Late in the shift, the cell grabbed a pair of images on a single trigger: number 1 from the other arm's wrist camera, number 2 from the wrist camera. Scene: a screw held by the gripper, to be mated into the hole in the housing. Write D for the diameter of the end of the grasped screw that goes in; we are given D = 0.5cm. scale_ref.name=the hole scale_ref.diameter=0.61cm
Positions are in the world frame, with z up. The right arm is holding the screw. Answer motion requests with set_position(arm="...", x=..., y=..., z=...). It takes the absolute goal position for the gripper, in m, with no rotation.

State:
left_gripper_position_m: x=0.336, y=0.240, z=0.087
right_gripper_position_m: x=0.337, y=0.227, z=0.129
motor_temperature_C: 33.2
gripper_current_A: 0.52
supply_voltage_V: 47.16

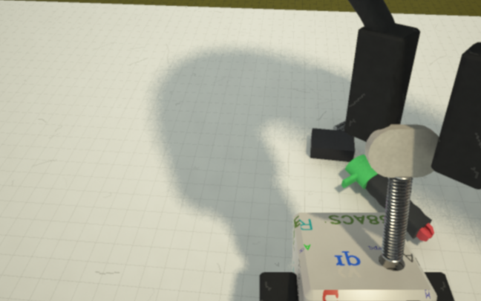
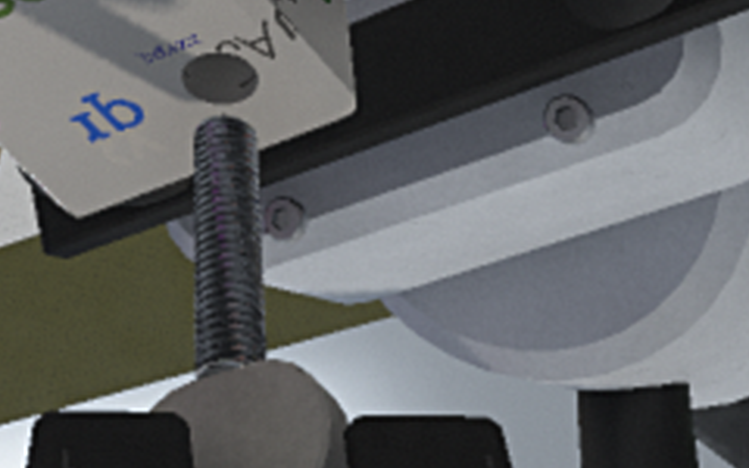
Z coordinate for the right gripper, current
0.129
